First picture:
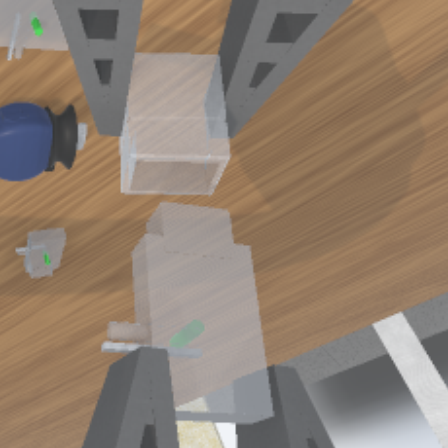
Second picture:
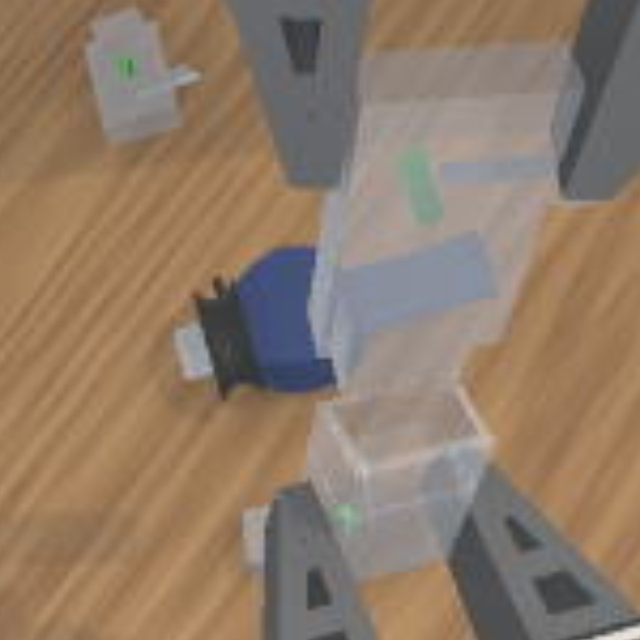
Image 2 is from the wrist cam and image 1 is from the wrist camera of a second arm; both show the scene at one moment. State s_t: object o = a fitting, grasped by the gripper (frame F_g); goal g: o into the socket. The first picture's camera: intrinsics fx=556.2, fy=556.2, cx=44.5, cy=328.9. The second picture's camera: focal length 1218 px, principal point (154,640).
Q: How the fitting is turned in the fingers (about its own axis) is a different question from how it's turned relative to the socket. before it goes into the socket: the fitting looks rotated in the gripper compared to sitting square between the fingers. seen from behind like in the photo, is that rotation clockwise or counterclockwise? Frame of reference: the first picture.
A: counterclockwise

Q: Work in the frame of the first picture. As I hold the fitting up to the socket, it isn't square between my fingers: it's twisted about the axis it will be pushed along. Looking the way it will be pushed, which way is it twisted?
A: Counterclockwise

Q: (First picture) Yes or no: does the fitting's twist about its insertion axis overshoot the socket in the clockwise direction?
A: Yes

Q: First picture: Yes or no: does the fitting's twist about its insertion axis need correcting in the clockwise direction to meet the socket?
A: No

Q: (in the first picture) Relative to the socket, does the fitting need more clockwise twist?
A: No.

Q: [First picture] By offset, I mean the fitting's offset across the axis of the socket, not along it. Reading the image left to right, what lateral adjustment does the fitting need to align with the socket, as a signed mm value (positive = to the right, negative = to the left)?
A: -2 mm

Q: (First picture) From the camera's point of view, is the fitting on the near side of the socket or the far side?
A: The far side.

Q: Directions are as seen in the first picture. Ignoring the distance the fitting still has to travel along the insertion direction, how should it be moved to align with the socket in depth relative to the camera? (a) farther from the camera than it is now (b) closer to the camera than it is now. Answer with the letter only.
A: b

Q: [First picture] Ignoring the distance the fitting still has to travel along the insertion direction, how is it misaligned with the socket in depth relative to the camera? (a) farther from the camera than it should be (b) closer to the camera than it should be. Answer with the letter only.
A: a
